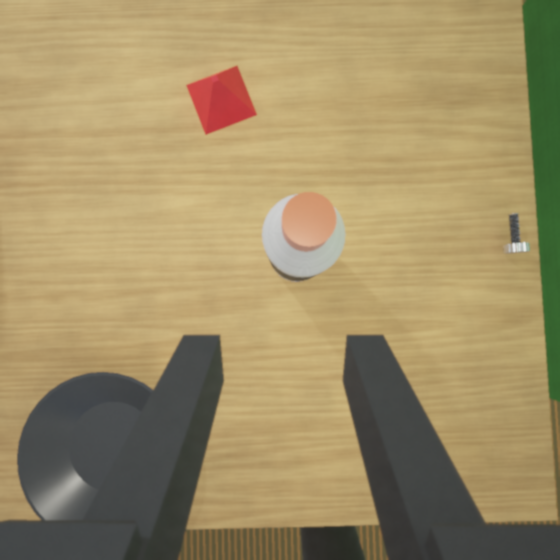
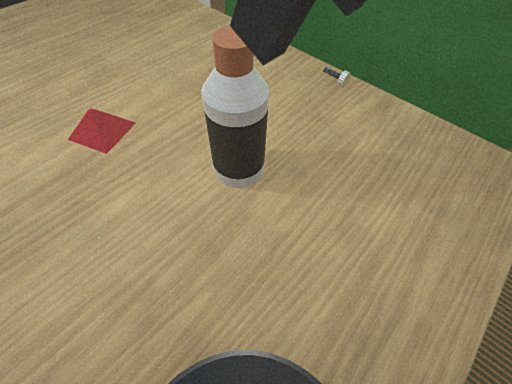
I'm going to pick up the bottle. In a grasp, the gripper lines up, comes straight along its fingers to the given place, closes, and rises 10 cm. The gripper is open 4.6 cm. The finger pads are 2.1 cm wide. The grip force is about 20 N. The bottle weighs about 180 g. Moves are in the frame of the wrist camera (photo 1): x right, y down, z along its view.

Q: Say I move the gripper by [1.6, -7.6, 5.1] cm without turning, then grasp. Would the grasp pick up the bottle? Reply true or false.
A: true

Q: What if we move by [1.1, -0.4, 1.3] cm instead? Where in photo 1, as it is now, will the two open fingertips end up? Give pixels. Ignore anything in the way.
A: [254, 341] and [364, 341]
